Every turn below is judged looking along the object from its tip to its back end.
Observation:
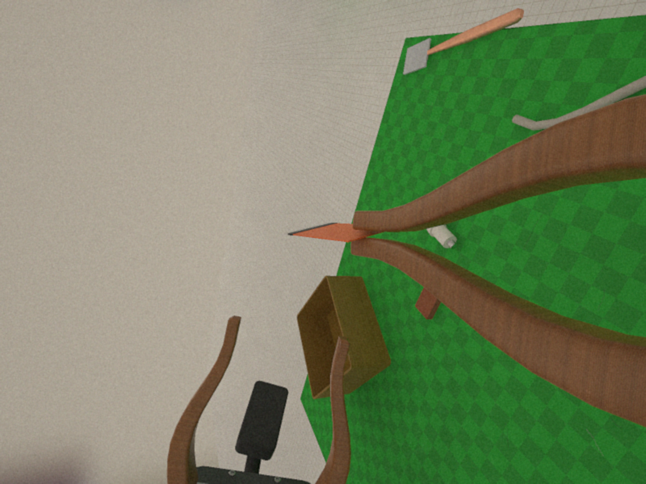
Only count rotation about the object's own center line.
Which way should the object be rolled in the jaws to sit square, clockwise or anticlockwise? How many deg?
16.7 degrees anticlockwise
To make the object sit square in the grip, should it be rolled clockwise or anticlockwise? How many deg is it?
16.7 degrees anticlockwise
